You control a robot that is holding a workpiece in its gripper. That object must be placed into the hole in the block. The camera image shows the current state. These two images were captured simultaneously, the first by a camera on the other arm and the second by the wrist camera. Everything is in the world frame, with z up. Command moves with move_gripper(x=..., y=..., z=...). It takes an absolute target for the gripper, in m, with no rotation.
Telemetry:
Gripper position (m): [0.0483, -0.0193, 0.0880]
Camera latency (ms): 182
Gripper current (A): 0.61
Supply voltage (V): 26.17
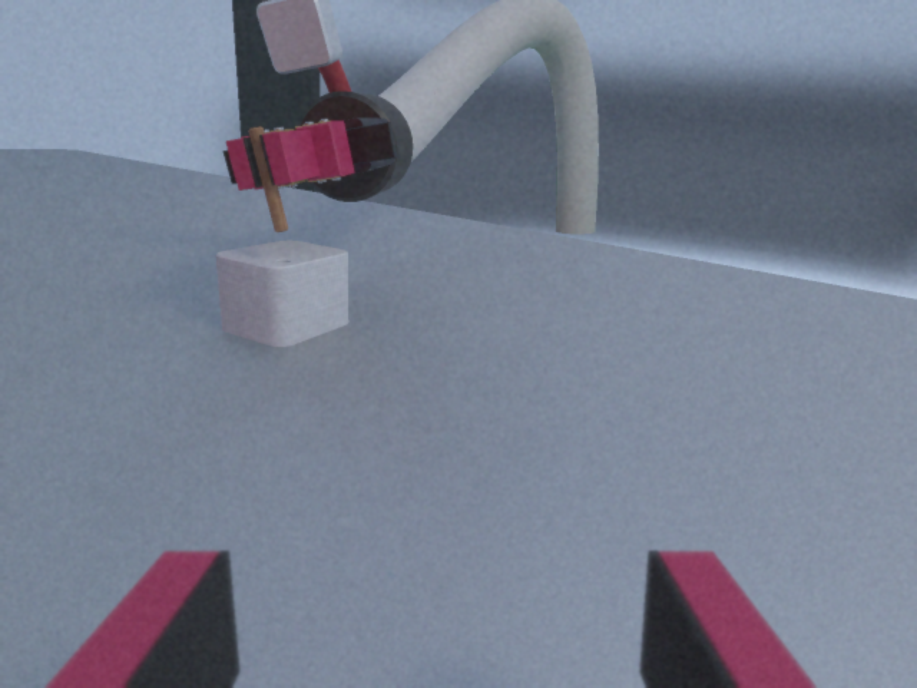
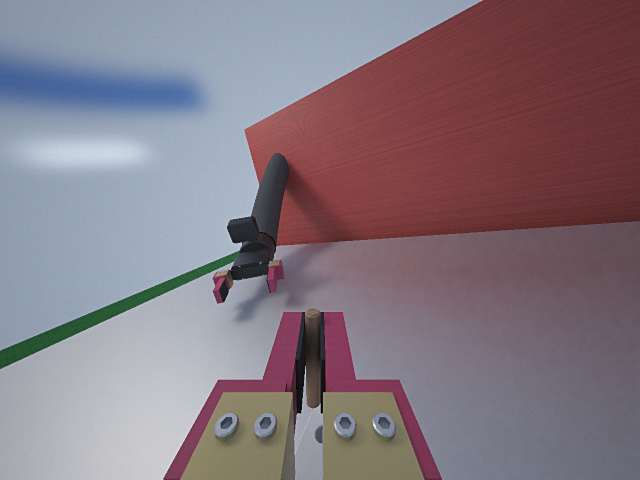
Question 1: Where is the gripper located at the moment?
[0.0483, -0.0193, 0.0880]
